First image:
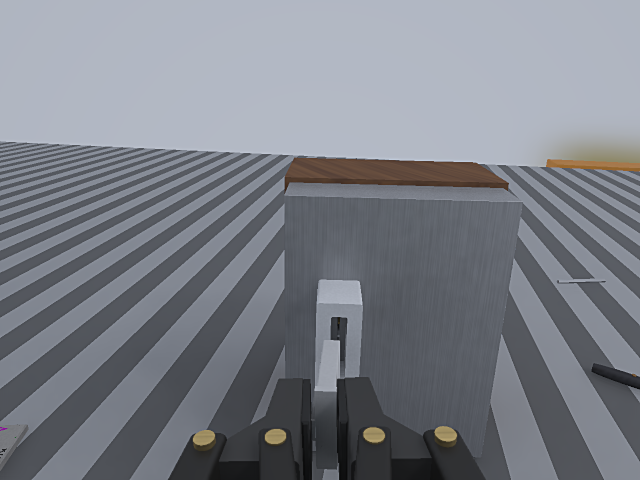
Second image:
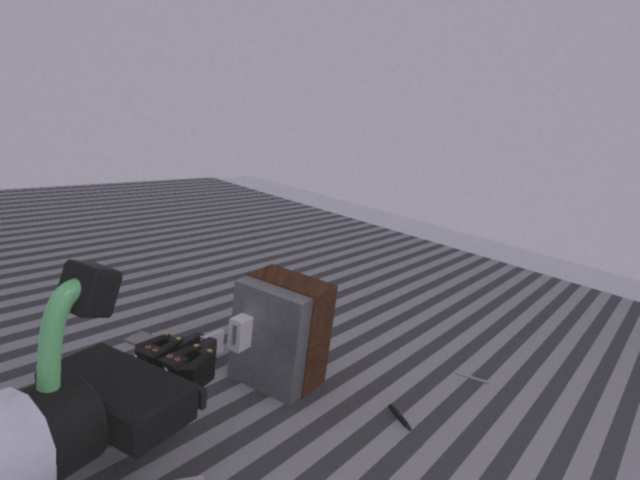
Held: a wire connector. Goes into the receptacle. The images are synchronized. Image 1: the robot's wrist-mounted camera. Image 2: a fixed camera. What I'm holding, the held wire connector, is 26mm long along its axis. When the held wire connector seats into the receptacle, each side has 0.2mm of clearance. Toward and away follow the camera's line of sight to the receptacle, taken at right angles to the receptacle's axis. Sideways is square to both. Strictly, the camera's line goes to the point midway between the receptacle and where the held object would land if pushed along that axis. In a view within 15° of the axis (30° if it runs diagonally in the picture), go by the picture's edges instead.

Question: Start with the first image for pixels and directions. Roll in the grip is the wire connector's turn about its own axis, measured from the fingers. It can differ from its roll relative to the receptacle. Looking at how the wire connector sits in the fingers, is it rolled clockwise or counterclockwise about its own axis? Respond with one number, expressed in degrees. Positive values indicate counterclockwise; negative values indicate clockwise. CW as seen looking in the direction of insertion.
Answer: 0.0
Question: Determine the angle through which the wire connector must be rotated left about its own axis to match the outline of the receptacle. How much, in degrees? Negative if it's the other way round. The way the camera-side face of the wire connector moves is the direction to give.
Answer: -2.2
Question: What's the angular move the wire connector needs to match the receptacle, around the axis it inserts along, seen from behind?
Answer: 2.2 degrees clockwise
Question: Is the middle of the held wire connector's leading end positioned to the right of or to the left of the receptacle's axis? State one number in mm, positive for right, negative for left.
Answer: -2
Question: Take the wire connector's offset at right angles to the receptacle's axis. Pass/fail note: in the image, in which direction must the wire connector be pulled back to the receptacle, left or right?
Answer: Right
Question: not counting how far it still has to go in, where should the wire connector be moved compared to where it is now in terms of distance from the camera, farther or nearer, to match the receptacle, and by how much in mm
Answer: farther, 1 mm
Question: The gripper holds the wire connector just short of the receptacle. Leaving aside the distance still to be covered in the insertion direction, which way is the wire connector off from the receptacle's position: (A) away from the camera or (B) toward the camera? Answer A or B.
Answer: B
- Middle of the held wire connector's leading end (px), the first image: (332, 372)
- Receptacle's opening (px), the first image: (338, 348)
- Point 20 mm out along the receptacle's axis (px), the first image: (338, 384)
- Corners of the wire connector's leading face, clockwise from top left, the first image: (323, 339), (340, 339), (340, 404), (324, 403)
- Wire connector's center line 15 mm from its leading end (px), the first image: (328, 404)
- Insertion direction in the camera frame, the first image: [0.03, -0.33, 0.94]
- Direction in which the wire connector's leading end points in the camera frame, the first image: [0.08, -0.33, 0.94]
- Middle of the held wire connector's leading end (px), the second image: (222, 340)
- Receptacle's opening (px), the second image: (233, 336)
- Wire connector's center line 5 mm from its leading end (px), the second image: (218, 341)
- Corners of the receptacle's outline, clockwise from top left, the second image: (232, 324), (236, 326), (235, 347), (230, 345)
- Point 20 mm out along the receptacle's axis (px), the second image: (219, 343)
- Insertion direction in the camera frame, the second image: [0.51, -0.18, 0.84]
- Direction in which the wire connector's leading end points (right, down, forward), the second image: [0.56, -0.17, 0.81]
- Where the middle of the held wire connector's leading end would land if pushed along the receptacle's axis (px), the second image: (232, 334)
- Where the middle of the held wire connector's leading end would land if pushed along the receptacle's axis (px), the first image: (332, 346)
